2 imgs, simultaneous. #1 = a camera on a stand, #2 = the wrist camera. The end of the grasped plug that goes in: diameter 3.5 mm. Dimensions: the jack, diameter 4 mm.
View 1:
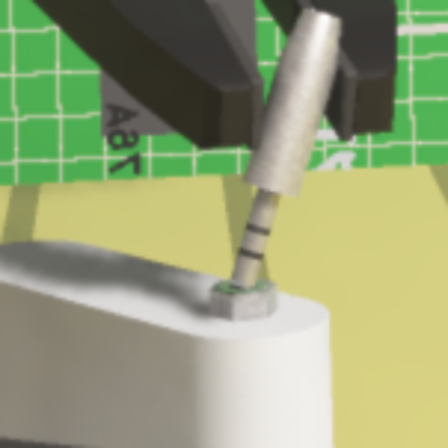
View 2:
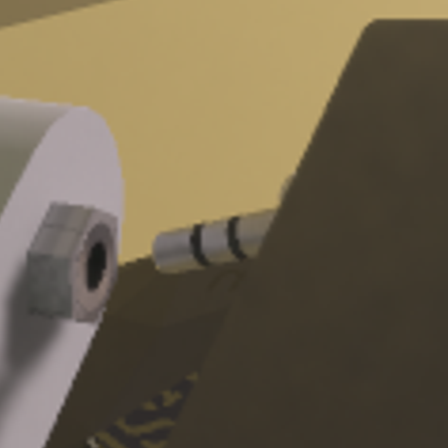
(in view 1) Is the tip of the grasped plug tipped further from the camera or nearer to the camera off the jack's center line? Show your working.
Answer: If it were straight, the grasped plug would be seen about 75° from end-on
It's seen about 83° from end-on
Its back end leans 83 - 75 = 8° further from the camera, so its tip points nearer to the camera
Final answer: Nearer

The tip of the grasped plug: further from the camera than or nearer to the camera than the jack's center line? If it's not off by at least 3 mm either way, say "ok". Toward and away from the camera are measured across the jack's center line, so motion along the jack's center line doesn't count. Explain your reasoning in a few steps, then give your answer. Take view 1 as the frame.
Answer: View 1: tip at (241, 285), jack at (242, 286)
View 2: tip at (159, 254), jack at (95, 266)
Let g be the gap along the axis, d the offset away from view 1's camera, and s the offset to the right in view 1
s ≈ -0.2 mm
In view 1 it looks 0.1 mm out along the axis: 0.97 g + 0.26 d = 0.1
In view 2 it looks 5.1 mm out along the axis: 0.92 g - 0.39 d - 0.1 s = 5.1
Solving: g = 2.2 mm, d = -7.8 mm
Final answer: Nearer

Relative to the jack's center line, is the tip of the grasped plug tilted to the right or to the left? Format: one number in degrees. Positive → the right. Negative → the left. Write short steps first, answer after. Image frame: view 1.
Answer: Tip at (241, 285)
30 mm back along its center line: (303, 77)
If it were straight, that would be at (234, 72)
The difference has a component of 69.3 px to the right
At about 7.2 px/mm, that's 69.3 / 7.2 = 9.6 mm
Its back end leans asin(9.6 / 30) = 19° that way, so its tip points to the left
Final answer: -19
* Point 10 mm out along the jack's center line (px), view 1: (240, 216)
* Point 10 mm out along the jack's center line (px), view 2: (210, 282)
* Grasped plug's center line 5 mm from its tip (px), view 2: (210, 243)
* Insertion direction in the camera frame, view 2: [-0.96, -0.06, 0.28]
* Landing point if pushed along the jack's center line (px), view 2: (135, 250)
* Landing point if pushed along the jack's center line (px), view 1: (241, 301)

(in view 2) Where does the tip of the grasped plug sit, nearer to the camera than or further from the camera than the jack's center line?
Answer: Further

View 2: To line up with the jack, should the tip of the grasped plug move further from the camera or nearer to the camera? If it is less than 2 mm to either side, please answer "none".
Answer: Nearer
